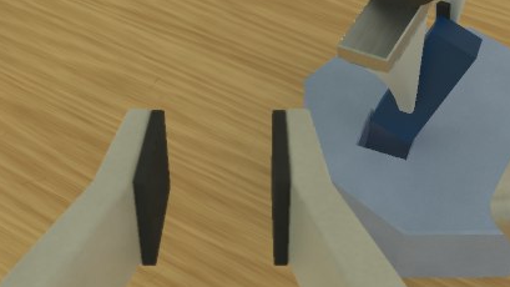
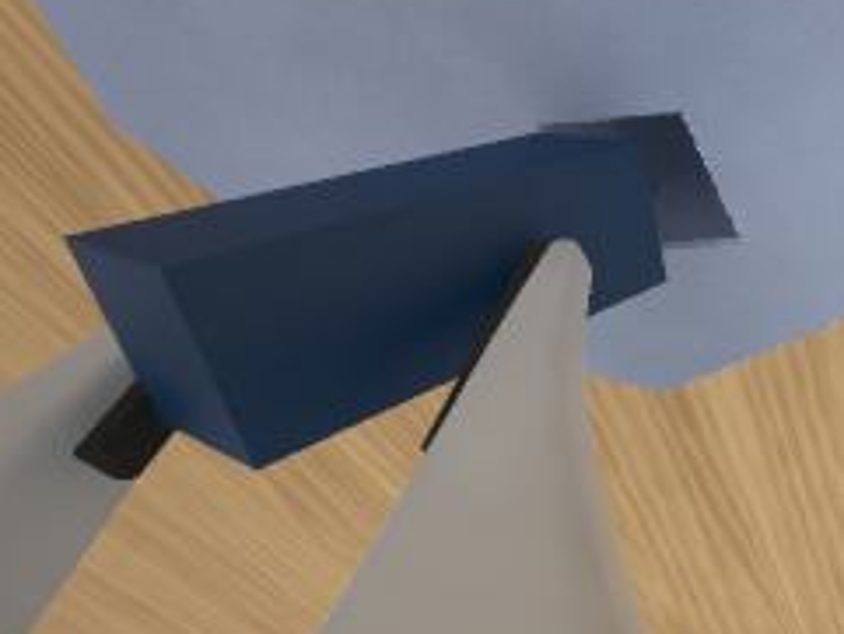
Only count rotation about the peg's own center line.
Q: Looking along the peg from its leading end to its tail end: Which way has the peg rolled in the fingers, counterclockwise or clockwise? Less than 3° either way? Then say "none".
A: none
